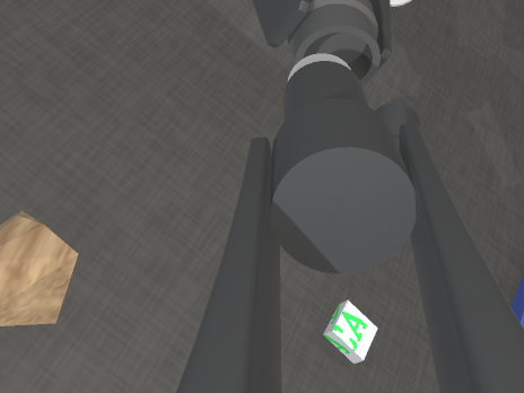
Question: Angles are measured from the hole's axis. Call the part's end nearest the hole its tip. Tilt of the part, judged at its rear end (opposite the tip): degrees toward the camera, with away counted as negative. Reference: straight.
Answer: 18.0°

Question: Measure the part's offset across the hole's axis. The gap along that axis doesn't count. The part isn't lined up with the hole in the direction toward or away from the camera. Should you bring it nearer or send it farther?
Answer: Farther

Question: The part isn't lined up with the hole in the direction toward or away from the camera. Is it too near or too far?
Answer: Too near

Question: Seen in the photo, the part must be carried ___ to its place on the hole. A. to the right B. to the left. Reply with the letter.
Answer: A

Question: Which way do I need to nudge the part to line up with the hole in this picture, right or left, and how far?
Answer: Right, 5.7 mm

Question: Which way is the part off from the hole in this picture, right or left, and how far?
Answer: Left, 5.7 mm
